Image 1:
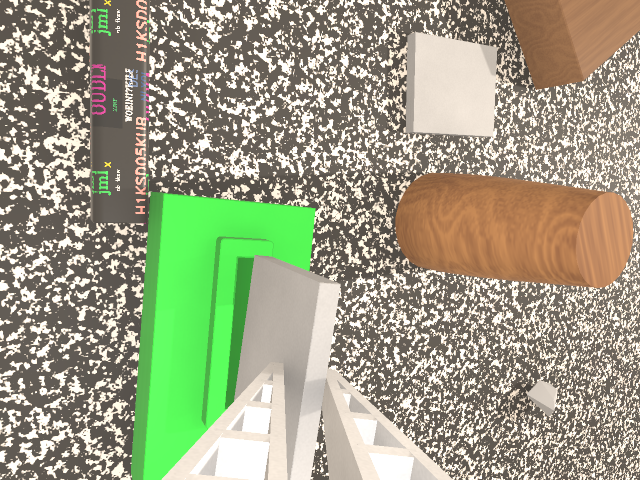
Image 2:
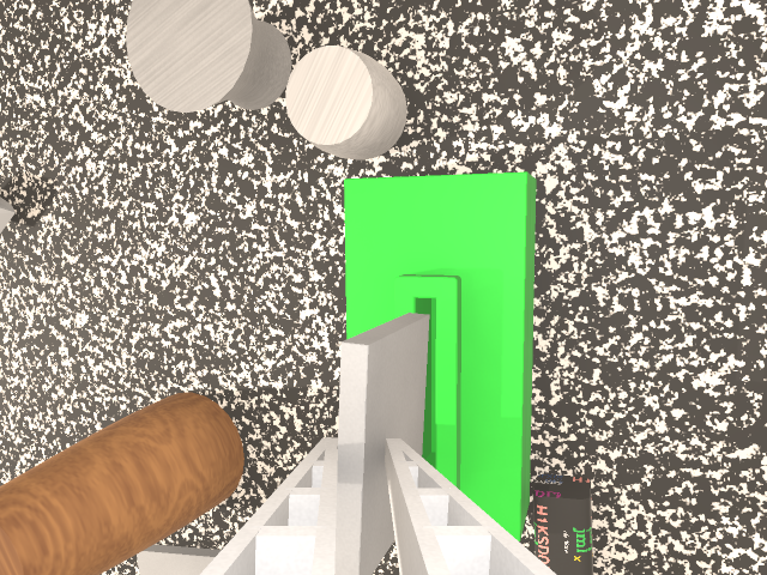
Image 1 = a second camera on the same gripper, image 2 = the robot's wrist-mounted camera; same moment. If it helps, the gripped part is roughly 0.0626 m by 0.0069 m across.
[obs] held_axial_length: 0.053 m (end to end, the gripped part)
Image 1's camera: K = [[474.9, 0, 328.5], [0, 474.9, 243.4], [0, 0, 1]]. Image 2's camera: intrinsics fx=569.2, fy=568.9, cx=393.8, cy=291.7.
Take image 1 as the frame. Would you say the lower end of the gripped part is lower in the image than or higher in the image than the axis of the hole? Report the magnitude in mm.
3.1 mm higher

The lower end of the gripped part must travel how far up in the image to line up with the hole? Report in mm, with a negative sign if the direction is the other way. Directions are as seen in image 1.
-3.1

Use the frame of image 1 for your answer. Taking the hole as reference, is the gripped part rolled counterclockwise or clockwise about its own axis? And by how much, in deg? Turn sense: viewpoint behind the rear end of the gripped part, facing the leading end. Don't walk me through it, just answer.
2.9° clockwise

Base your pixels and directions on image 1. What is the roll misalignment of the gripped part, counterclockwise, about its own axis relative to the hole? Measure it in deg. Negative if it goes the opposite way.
-2.9

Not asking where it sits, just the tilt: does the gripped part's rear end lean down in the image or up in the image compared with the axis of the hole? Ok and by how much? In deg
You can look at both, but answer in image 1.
0.6° down
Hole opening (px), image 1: [240, 334]
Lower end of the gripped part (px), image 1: [251, 335]
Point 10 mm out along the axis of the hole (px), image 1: [248, 341]
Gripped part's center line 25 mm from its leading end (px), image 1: [276, 357]
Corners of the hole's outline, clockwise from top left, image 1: [238, 257], [255, 258], [242, 407], [225, 410]
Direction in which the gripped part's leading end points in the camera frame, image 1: [-0.48, -0.13, 0.87]
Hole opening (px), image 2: [425, 388]
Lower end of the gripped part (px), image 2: [414, 408]
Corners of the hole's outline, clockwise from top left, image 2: [414, 298], [435, 298], [435, 476], [415, 473]
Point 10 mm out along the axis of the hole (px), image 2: [416, 396]
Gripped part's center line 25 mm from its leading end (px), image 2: [388, 433]
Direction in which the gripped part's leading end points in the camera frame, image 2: [0.33, -0.10, 0.94]
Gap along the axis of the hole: 12.7 mm
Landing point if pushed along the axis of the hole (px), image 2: [425, 397]
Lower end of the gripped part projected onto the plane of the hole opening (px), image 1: [240, 326]
